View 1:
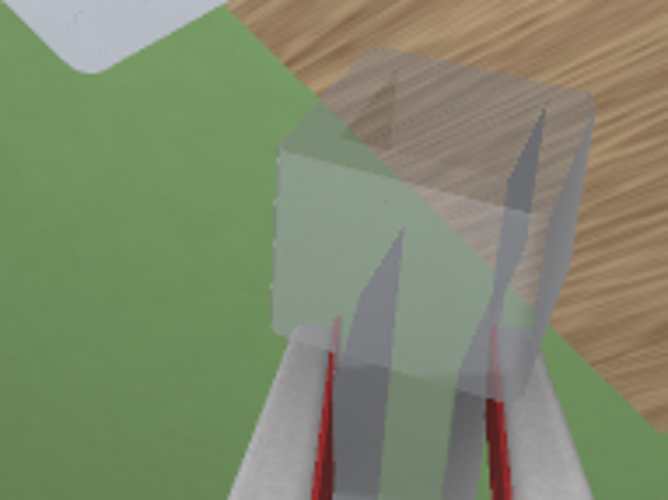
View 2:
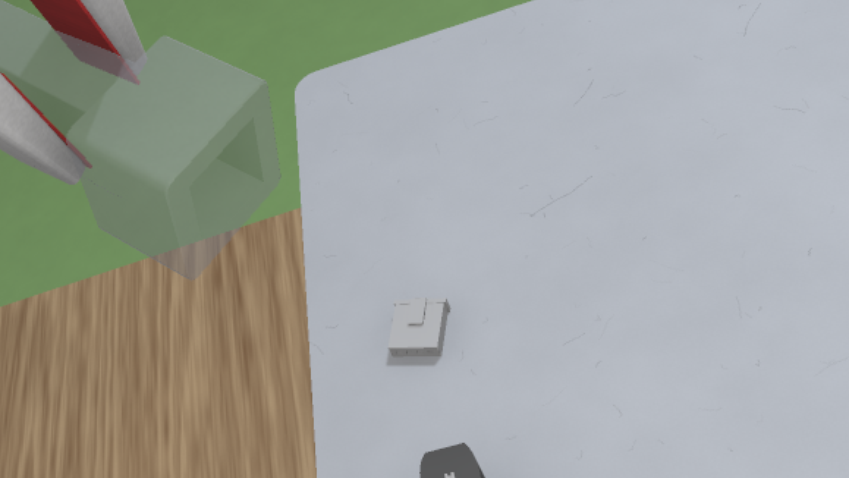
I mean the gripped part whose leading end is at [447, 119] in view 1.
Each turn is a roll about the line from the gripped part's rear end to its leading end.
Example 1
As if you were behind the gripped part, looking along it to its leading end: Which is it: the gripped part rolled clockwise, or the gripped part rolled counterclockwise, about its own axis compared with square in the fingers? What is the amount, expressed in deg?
counterclockwise, 18°
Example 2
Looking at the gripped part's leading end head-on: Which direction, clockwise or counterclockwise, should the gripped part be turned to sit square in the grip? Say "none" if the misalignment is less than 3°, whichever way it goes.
counterclockwise
